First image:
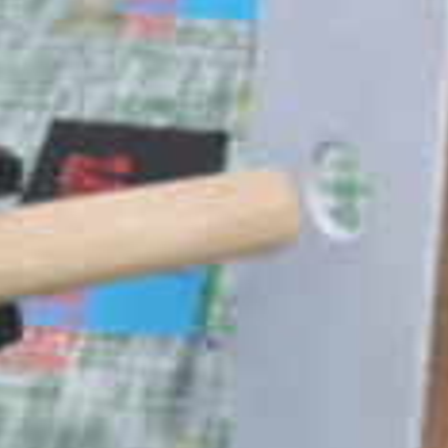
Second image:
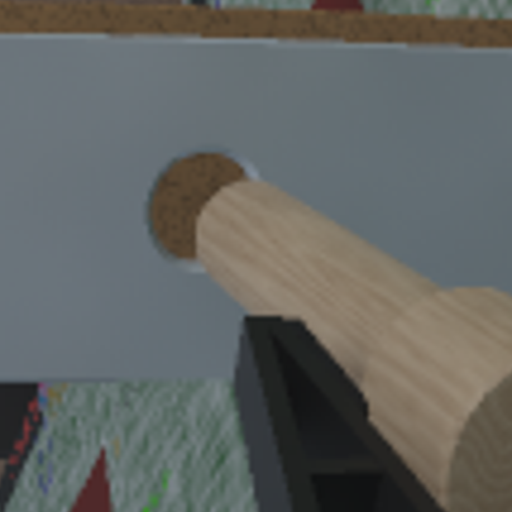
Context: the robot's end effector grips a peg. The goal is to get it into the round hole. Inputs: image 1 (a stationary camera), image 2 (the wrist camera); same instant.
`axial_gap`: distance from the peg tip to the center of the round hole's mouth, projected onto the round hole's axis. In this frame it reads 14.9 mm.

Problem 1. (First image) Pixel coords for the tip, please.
(269, 210)
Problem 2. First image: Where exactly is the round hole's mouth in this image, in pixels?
(337, 190)
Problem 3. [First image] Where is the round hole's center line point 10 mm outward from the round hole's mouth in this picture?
(292, 200)
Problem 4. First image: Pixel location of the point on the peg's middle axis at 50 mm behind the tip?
(30, 252)
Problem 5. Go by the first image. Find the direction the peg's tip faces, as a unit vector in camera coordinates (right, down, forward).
[0.68, -0.13, 0.72]
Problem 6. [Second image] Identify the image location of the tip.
(249, 236)
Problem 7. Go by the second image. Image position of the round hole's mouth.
(207, 210)
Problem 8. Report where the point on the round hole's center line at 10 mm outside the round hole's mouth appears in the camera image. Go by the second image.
(230, 227)
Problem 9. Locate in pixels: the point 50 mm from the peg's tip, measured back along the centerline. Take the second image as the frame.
(385, 338)
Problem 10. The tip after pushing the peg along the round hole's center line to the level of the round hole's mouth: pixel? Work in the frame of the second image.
(212, 209)
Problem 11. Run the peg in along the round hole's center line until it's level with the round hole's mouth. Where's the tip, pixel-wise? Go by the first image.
(337, 195)
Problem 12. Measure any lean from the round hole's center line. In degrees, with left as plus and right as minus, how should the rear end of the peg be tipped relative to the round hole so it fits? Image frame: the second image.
-3.5°
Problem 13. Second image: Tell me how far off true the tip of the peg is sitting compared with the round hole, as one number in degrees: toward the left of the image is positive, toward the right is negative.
-3.5°
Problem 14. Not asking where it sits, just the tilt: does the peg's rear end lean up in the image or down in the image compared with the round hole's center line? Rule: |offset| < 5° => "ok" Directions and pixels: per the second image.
ok
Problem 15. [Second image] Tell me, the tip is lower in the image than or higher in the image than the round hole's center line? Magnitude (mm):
Higher, 0.1 mm
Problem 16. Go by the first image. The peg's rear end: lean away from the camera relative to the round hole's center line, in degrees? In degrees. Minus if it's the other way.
-3.7
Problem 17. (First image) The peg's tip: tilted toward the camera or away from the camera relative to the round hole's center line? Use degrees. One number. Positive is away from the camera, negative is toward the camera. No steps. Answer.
3.7
